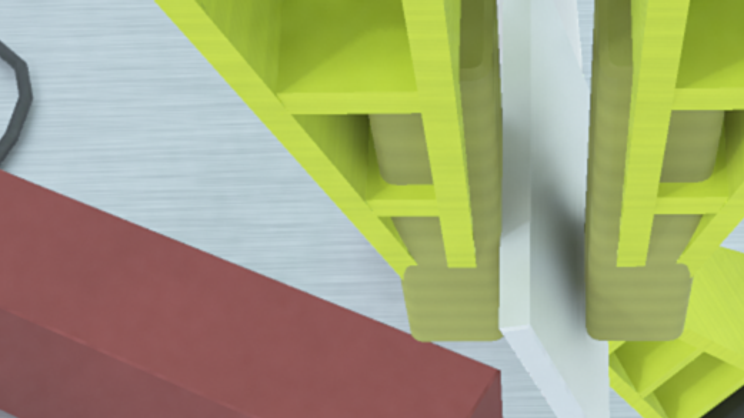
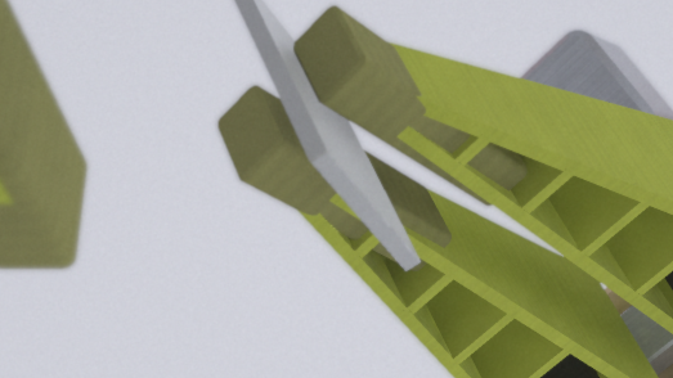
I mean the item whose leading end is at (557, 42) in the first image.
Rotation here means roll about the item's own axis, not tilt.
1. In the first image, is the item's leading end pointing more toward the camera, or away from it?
away

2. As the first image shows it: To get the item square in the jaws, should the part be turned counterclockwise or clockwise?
clockwise
